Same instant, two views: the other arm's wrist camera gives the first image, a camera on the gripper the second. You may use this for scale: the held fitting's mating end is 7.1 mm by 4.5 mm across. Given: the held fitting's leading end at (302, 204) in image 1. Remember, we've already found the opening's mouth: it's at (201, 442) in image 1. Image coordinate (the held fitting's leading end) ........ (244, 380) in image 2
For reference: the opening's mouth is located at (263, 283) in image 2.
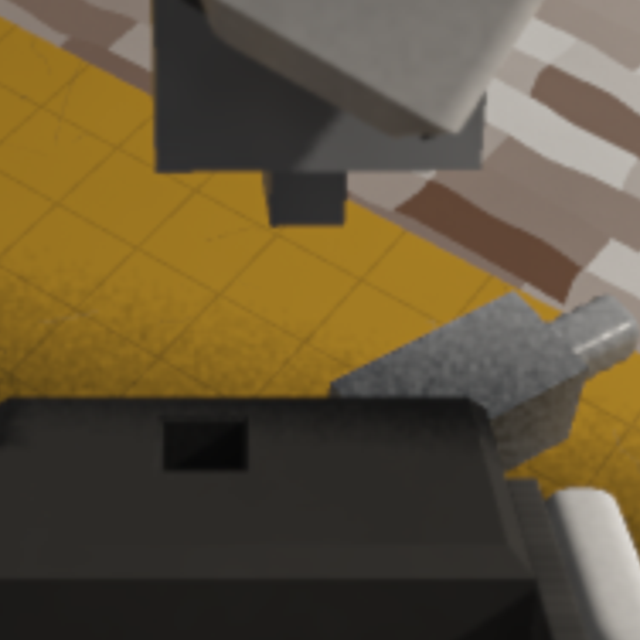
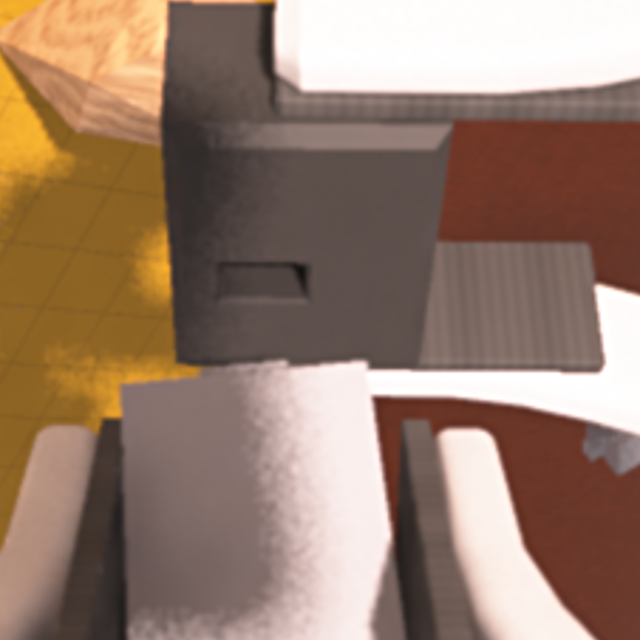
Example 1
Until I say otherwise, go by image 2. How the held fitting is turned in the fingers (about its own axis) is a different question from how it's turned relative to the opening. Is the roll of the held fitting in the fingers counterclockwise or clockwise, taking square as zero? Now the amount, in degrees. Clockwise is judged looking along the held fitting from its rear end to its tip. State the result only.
counterclockwise, 3°
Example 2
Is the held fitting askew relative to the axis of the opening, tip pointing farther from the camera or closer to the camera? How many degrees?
farther, 1°
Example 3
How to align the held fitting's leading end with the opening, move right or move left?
right
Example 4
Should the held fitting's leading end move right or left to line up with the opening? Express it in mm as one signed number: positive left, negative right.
-1.5
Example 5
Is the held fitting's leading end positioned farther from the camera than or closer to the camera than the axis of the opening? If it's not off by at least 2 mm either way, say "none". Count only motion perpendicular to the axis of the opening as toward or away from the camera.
closer
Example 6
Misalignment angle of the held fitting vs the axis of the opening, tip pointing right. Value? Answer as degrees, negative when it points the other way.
-5
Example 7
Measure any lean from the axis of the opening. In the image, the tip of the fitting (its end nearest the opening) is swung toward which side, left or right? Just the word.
left
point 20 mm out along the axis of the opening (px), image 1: (199, 134)
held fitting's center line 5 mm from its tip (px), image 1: (304, 127)
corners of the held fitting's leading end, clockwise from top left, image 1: (261, 182), (333, 182), (345, 227), (269, 228)
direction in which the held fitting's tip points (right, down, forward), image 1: [-0.01, 0.88, 0.47]
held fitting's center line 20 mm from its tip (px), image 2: (263, 595)
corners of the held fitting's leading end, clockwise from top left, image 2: (198, 367), (286, 359), (288, 392), (203, 400)
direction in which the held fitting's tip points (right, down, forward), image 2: [-0.08, -0.81, 0.58]
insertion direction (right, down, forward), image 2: [0.00, -0.82, 0.58]
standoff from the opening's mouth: 15.2 mm
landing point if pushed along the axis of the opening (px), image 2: (247, 238)
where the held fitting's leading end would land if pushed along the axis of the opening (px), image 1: (299, 432)
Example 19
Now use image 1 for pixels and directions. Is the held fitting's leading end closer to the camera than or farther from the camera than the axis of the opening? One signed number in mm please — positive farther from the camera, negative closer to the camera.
1.5
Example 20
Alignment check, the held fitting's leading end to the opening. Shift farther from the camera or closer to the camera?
closer
